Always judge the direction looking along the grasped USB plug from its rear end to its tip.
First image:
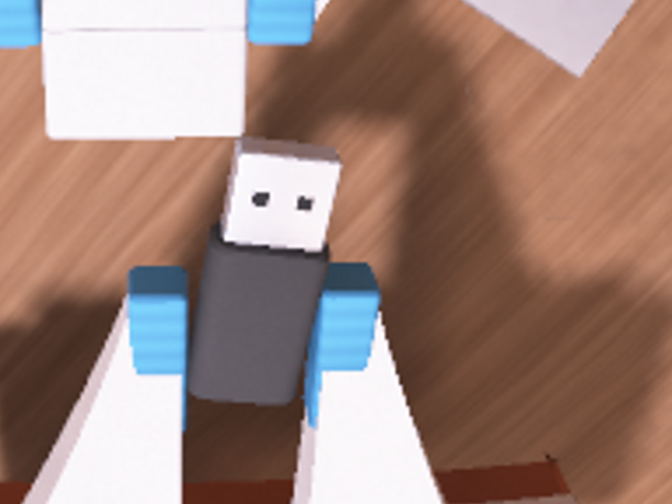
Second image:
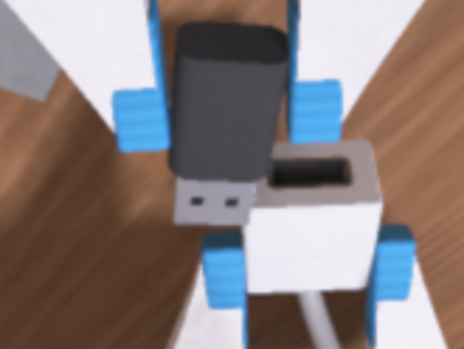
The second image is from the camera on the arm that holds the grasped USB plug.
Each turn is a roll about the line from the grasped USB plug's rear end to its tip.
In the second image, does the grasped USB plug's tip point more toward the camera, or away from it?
Away

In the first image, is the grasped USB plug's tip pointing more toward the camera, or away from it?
Toward
